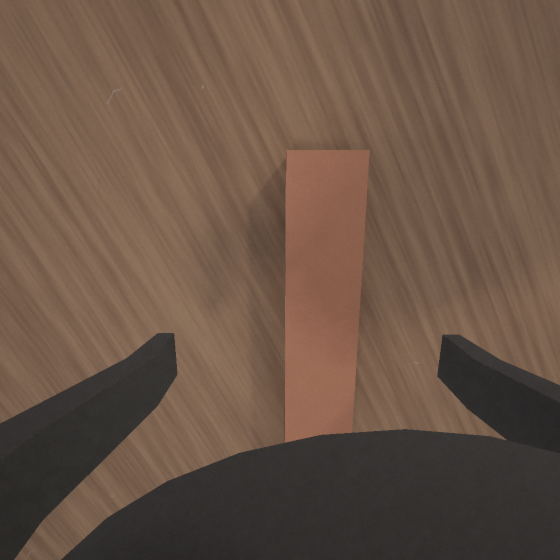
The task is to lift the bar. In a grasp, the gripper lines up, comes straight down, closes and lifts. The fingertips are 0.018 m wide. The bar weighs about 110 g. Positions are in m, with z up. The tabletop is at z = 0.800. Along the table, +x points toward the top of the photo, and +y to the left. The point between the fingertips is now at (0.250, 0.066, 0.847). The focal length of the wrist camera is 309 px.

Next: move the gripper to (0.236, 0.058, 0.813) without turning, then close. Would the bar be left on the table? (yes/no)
no

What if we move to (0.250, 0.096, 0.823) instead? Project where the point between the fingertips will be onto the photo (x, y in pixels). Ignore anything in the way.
(241, 331)

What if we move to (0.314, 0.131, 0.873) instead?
(81, 182)

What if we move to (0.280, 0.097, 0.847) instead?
(227, 283)

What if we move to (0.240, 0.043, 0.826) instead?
(352, 354)
